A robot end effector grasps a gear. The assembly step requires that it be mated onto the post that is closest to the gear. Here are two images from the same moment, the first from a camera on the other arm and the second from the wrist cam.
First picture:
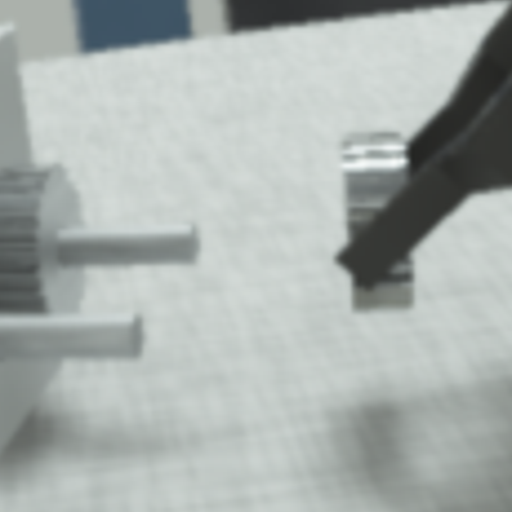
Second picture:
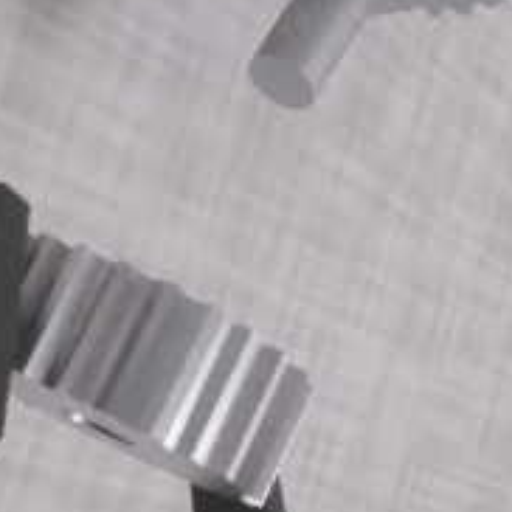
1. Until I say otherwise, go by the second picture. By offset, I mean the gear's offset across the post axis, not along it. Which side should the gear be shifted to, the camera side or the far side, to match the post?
The far side, 2.3 mm.

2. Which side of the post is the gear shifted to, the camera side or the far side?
The camera side, 2.3 mm.

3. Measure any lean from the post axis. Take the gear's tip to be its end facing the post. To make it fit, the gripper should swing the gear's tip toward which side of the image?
Right

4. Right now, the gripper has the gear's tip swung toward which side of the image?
Left

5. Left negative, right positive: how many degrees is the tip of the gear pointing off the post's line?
-6°

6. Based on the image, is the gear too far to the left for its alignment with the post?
No

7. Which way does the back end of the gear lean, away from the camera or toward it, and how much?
Away from the camera, 5 degrees.

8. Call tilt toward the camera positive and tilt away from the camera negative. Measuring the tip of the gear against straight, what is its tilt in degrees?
+5°
